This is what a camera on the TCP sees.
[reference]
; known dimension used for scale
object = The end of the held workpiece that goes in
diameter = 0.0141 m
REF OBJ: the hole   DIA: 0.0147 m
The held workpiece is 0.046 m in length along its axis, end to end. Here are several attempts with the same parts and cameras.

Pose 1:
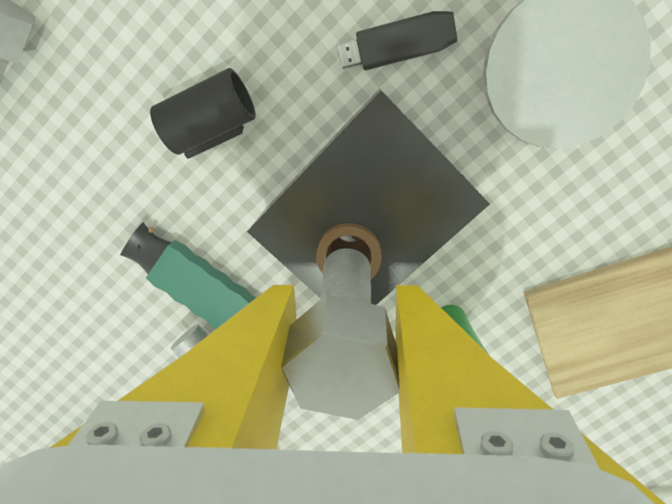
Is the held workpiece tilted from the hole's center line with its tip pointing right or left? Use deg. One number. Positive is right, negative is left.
-3

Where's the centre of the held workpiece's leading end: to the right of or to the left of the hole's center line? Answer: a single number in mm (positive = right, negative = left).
0

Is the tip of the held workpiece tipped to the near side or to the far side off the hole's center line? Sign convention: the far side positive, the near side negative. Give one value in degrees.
-12

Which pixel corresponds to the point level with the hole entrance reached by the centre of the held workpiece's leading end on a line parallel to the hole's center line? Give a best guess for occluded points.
[348, 257]

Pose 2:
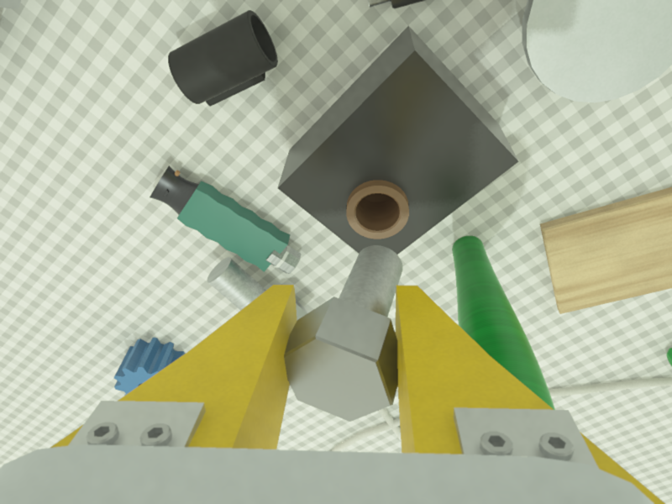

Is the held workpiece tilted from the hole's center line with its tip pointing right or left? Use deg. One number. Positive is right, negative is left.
+14

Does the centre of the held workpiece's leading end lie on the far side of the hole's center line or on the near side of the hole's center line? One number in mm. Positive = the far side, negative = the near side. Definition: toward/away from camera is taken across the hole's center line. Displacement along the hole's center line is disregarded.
+3

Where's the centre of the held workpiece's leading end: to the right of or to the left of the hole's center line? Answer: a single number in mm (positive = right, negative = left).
0

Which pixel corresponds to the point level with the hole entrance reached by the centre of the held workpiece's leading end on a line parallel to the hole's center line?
[378, 221]

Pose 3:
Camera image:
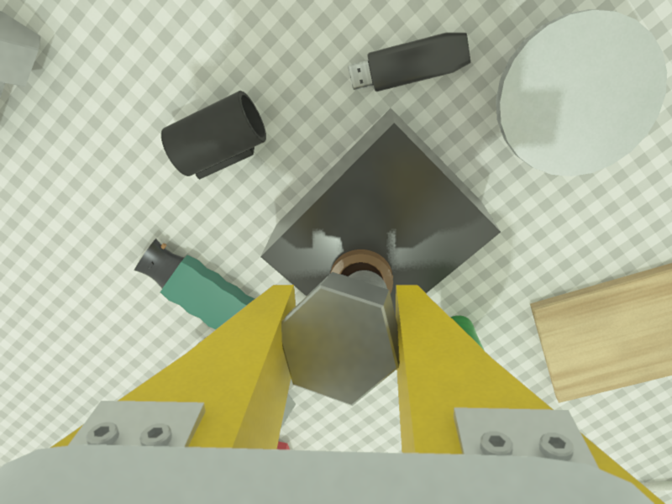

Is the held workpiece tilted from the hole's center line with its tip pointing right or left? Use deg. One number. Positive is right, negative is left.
+8

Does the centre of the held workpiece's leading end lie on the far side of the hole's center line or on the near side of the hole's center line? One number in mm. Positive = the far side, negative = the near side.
-2

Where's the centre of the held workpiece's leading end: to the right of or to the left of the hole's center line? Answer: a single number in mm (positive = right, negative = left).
+1

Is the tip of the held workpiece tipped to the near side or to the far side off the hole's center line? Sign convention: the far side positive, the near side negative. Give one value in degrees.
+13

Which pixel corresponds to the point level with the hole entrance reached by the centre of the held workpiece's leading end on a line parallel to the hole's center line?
[365, 277]

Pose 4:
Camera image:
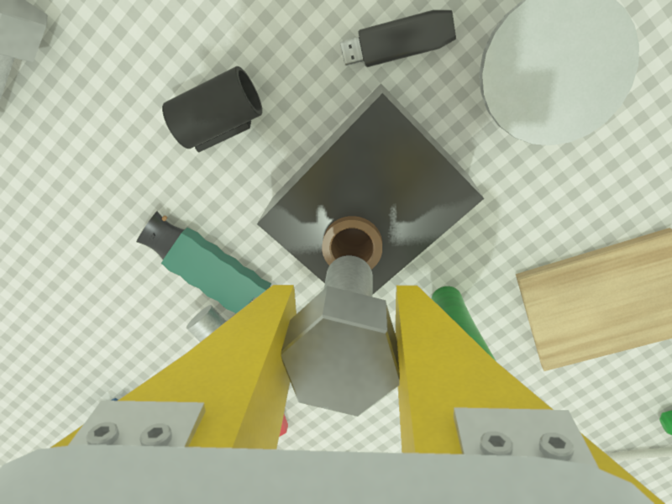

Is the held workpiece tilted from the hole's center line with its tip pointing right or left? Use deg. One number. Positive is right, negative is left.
0

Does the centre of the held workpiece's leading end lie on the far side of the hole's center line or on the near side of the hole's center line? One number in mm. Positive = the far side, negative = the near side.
0

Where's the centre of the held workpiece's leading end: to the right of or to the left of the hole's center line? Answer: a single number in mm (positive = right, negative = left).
0

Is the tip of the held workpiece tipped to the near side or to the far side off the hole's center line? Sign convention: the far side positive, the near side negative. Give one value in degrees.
0

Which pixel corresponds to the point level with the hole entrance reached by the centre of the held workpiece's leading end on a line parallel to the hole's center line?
[352, 248]

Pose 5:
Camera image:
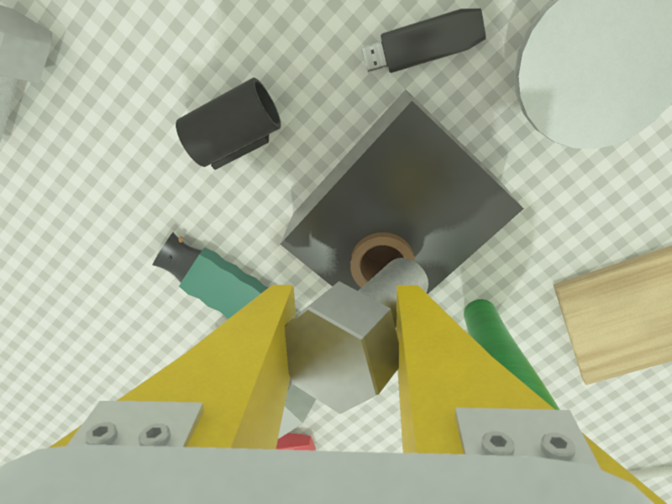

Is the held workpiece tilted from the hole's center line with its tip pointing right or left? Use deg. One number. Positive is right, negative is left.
+27

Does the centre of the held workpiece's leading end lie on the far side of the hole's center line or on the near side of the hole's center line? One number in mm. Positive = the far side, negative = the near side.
-1

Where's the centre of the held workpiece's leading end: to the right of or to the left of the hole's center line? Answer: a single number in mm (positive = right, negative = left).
+7

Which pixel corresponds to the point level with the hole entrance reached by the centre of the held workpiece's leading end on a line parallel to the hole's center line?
[403, 262]
